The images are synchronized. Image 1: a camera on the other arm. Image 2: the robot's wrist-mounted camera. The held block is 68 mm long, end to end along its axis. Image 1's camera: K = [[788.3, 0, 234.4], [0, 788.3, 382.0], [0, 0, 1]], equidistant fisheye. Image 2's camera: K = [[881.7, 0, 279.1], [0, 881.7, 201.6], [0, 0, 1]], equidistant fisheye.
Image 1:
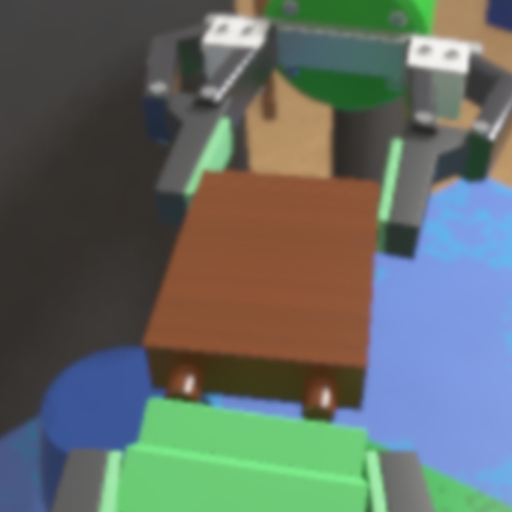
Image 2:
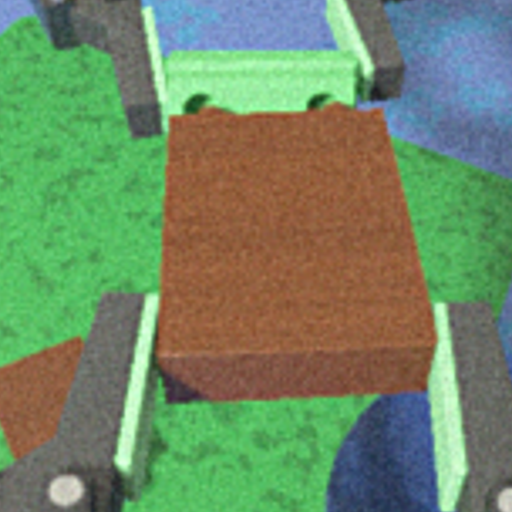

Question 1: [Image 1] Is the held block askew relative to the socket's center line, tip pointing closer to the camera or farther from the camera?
Closer
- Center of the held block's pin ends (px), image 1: (248, 410)
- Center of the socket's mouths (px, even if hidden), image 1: (259, 424)
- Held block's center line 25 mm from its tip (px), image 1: (266, 316)
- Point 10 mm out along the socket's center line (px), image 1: (268, 374)
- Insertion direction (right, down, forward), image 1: [-0.18, 0.93, -0.31]
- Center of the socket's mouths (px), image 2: (262, 110)
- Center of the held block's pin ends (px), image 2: (274, 114)
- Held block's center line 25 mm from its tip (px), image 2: (281, 193)
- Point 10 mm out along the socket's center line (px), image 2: (261, 124)
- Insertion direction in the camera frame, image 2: [-0.01, -0.37, 0.93]
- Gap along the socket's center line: 2.4 mm
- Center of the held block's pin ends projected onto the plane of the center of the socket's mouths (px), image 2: (274, 110)
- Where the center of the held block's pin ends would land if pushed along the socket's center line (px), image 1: (245, 422)
